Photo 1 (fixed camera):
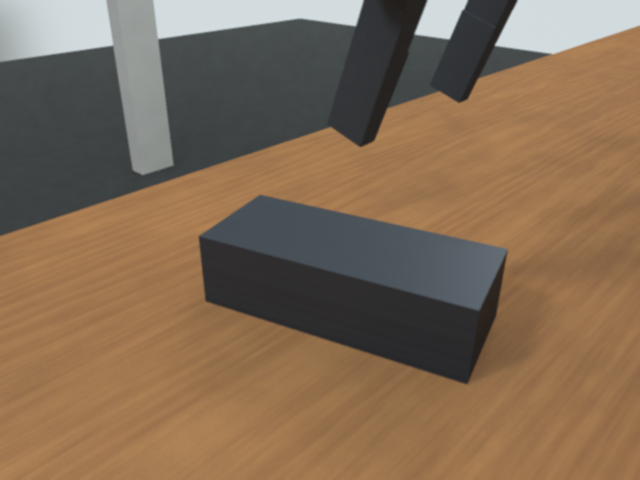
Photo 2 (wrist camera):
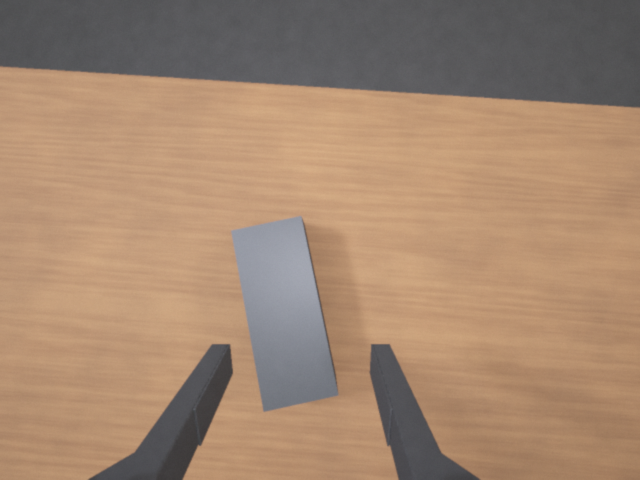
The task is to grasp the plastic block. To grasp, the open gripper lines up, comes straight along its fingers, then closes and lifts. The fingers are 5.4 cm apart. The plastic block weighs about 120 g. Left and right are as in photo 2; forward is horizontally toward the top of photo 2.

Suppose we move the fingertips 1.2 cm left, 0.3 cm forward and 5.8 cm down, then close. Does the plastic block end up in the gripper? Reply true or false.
true
